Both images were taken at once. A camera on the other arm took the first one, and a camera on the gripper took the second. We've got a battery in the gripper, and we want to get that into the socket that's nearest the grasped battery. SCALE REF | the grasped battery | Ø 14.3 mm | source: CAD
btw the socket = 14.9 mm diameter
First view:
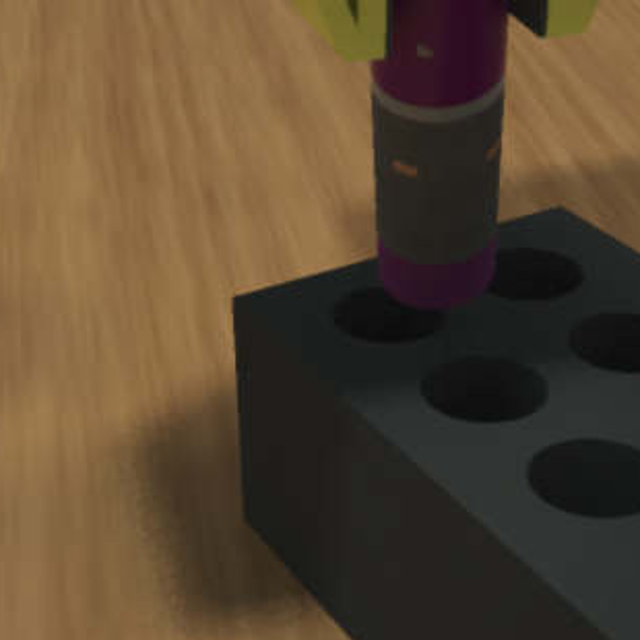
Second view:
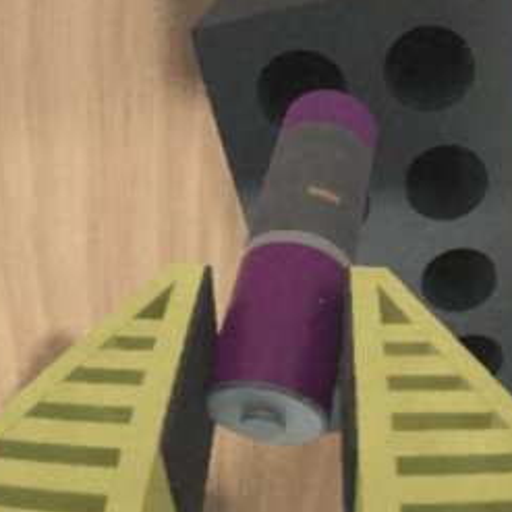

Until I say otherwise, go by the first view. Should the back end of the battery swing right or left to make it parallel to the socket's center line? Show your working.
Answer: Leading end at (436, 268)
30 mm back along its center line: (437, 67)
If it were straight, that would be at (446, 20)
The difference has a component of 7.9 px left
At about 9.3 px/mm, that's 7.9 / 9.3 = 0.8 mm
Its back end leans asin(0.8 / 30) = 2° that way, so its leading end points right
So: Right
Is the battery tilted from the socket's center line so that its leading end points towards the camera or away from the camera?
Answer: Away
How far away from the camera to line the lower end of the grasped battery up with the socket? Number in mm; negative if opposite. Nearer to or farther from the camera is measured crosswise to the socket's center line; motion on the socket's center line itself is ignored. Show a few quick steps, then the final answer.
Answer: The first view: leading end at (436, 268), socket at (390, 313)
The second view: leading end at (330, 126), socket at (301, 93)
Let g be the gap along the axis, d the offset away from the first view's camera, and s the offset to the right in the first view
s ≈ 5.6 mm
In the first view it looks 5.5 mm out along the axis: 0.88 g + 0.48 d - 0.01 s = 5.5
In the second view it looks 4.4 mm out along the axis: 0.32 g - 0.92 d + 0.22 s = 4.4
Solving: g = 6.9 mm, d = -1.0 mm
So: 1.0
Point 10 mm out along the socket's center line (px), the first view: (391, 241)
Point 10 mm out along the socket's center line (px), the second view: (298, 114)
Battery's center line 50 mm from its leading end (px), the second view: (264, 418)
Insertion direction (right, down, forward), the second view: [-0.04, -0.56, 0.83]
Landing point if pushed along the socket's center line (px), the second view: (330, 111)
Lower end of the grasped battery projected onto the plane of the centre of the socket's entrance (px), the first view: (434, 318)
